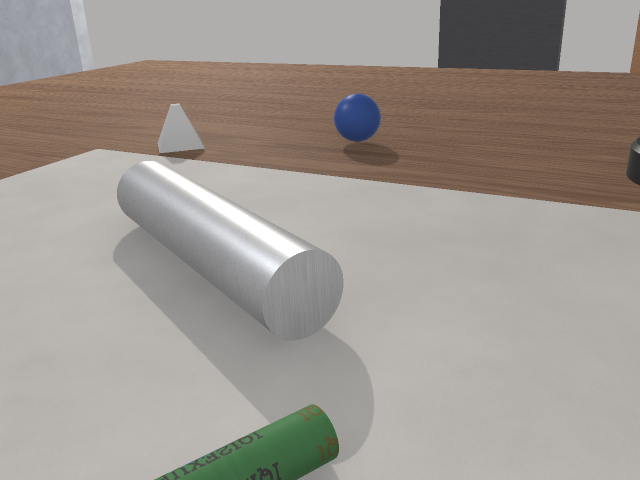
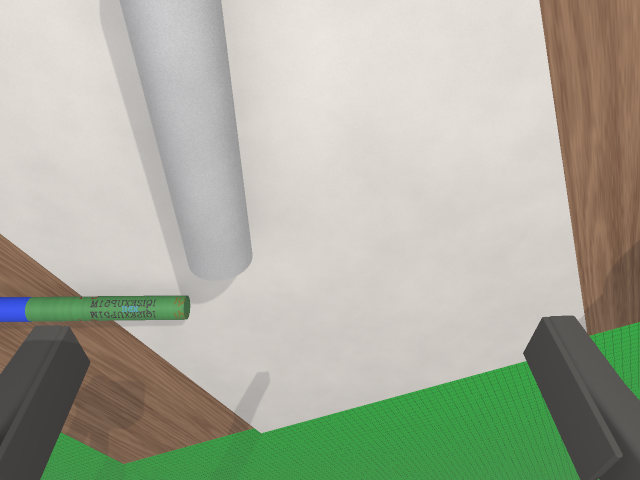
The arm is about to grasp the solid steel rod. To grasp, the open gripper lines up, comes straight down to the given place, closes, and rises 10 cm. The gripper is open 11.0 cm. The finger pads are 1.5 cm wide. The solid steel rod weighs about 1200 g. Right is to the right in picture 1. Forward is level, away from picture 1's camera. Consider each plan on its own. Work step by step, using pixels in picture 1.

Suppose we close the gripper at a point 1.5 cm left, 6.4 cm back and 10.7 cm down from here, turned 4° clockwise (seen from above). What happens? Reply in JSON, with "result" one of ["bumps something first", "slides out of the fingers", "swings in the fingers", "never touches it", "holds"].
Open fingertips: [116, 278] and [363, 214]
Their height above the table: 2.7 cm
Way in: clear.
The fingers overlap it by 0.9 cm from their tips.
They meet a corner or a slope.
That's too steep for friction to hold.
Answer: {"result": "slides out of the fingers"}

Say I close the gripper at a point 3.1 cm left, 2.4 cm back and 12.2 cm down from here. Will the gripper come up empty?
Open fingertips: [116, 271] and [323, 212]
Their height above the table: 1.2 cm
Way in: clear.
The fingers overlap it by 2.3 cm from their tips.
Width at the pads: 3.5 cm
Once gripped, the pads press on it head-on.
Weight: about 1200 g
Center of mass: [209, 232], 0.1 cm horizontally from the middle of where it's gripped
The pads can hold that.
Answer: No
